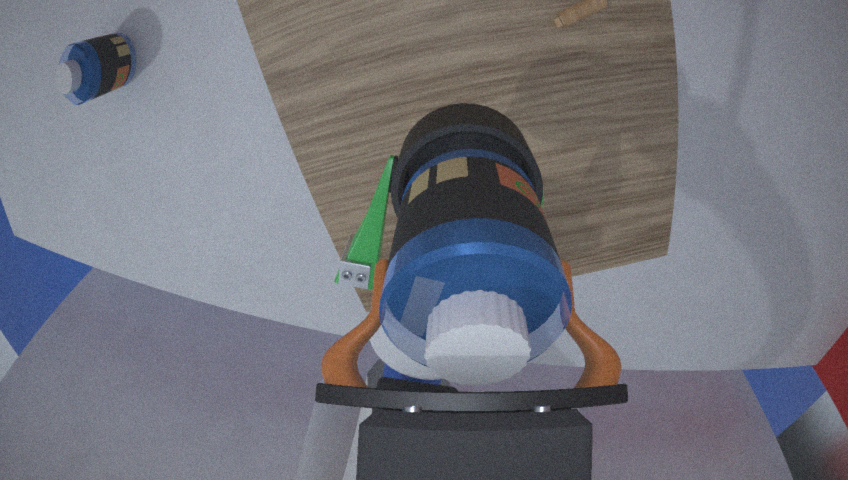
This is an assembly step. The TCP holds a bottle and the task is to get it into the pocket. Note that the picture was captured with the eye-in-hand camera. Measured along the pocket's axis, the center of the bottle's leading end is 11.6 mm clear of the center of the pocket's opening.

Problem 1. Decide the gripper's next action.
It's lined up and straight, so push it straight in.

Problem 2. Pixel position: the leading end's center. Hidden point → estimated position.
(469, 210)

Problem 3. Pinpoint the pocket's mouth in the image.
(467, 197)

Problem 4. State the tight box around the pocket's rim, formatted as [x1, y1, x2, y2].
[402, 135, 531, 248]

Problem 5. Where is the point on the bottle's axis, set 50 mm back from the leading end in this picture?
(474, 291)

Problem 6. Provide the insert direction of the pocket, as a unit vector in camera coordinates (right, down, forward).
[0.07, -0.59, 0.81]

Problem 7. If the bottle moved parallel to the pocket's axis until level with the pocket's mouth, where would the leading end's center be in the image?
(468, 196)

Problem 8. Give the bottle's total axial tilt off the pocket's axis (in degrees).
0 degrees
